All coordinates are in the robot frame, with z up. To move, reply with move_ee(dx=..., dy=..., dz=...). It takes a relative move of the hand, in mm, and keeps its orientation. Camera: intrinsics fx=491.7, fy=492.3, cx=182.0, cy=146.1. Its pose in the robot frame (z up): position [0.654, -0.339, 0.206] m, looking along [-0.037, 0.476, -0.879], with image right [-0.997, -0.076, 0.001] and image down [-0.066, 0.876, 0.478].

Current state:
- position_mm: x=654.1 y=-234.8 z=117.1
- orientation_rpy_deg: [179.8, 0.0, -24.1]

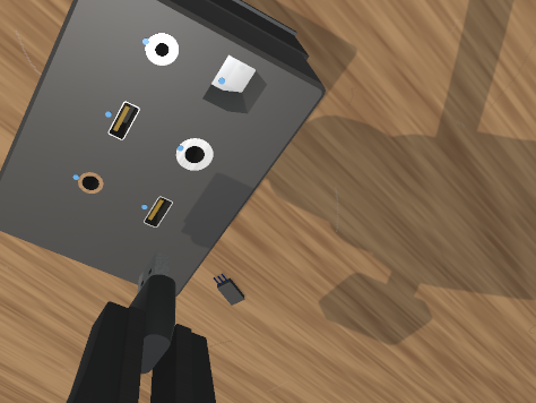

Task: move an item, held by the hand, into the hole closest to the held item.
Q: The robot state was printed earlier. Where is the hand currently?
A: x=654.1 y=-234.8 z=117.1
